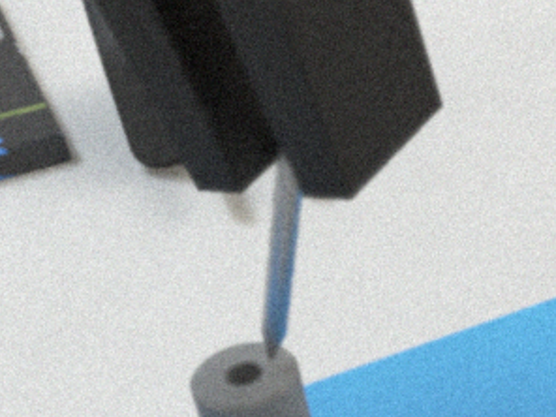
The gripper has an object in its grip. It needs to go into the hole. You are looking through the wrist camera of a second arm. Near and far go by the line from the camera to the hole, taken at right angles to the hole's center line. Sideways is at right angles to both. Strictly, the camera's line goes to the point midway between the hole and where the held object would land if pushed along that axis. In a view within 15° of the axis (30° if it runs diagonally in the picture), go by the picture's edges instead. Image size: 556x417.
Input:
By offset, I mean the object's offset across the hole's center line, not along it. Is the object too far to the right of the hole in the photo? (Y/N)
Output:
Y

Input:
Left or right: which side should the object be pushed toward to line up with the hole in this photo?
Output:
left

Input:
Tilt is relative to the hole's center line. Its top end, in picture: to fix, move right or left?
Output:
left

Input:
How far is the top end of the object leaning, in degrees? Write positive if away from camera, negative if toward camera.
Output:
-7.2°
